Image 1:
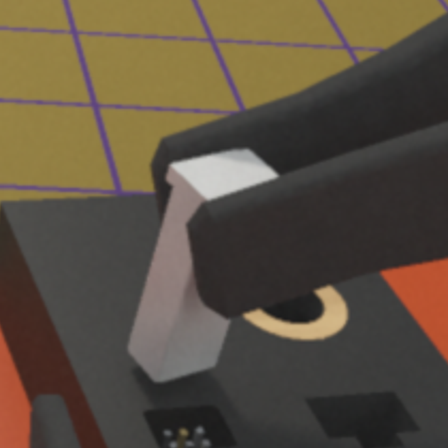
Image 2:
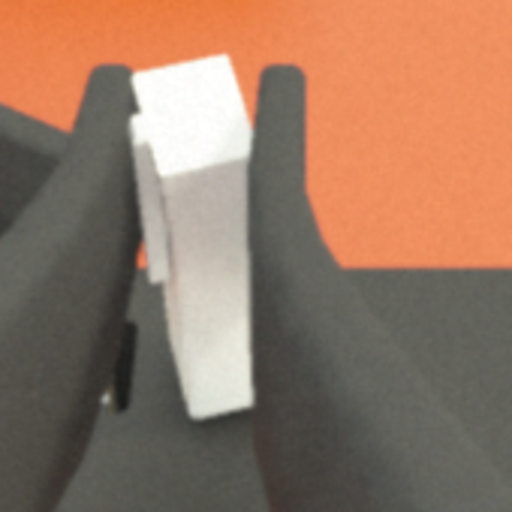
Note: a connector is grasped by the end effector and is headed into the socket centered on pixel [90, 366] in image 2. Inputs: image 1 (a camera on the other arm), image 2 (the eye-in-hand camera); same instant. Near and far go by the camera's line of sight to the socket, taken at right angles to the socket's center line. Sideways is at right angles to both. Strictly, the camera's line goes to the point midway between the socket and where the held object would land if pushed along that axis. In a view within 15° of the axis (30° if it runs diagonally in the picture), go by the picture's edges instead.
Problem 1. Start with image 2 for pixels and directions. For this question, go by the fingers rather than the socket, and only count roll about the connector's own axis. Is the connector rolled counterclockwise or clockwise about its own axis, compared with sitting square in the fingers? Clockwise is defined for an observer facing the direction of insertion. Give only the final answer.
Counterclockwise

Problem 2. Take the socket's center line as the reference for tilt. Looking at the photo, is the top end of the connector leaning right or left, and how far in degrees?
Left, 2°

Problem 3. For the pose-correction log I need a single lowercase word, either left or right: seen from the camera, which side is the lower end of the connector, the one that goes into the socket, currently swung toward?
right

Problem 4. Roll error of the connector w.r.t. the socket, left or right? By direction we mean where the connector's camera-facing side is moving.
Right

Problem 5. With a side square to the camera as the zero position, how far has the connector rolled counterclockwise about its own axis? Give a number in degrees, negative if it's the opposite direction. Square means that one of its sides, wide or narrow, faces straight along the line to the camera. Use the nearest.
+8

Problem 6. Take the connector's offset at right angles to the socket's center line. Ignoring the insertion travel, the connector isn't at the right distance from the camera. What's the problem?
It's too close to the camera.

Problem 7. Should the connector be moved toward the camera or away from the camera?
away from the camera

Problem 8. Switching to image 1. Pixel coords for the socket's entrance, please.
(189, 428)

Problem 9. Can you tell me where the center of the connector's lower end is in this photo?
(170, 358)

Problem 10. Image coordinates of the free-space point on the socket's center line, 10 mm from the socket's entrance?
(207, 363)

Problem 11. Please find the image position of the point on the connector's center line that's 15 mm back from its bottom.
(200, 262)

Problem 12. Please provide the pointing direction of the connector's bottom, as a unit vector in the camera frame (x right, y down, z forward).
[-0.10, 0.79, 0.60]

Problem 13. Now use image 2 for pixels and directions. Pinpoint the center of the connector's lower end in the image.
(220, 367)

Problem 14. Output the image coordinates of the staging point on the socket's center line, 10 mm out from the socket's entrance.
(81, 278)

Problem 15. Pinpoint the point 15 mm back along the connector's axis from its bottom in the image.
(206, 235)

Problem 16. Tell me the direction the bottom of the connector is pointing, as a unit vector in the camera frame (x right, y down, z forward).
[0.03, 0.81, 0.58]

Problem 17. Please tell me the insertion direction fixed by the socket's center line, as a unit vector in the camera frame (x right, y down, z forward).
[0.00, 0.83, 0.56]

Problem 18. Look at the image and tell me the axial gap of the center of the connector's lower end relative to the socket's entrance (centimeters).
0.14

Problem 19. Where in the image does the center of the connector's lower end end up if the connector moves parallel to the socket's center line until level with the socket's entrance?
(221, 378)

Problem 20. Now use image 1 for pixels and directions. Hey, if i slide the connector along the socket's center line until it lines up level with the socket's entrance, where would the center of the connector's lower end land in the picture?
(168, 366)

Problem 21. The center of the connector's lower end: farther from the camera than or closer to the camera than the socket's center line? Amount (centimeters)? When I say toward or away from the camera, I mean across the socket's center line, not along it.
0.97 cm farther

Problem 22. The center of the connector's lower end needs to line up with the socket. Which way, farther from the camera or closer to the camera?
Closer

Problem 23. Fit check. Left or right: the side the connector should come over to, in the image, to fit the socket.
Right

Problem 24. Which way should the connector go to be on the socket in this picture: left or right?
right

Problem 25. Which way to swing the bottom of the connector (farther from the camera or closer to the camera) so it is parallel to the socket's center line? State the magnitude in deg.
1° closer
